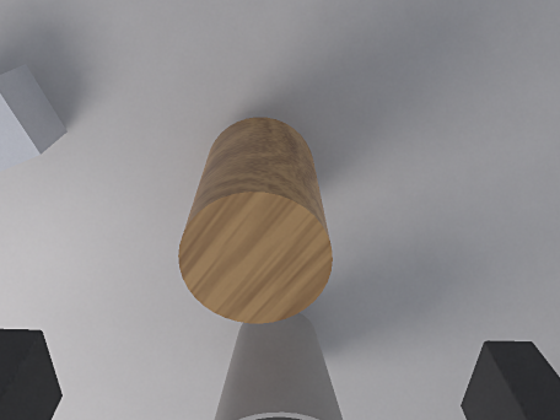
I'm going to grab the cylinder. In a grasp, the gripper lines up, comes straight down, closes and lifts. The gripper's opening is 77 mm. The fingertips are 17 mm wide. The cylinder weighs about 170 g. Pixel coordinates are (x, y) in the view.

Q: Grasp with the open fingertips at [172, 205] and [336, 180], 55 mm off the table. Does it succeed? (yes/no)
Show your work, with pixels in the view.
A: Way in: clear.
The fingers overlap it by 44 mm from their tips.
Width at the pads: 61 mm
Once gripped, the pads press on it about 10° from head-on.
Weight: about 170 g
Center of mass: [258, 209], 11 mm horizontally from the middle of where it's gripped
The pads can hold that.
Answer: yes
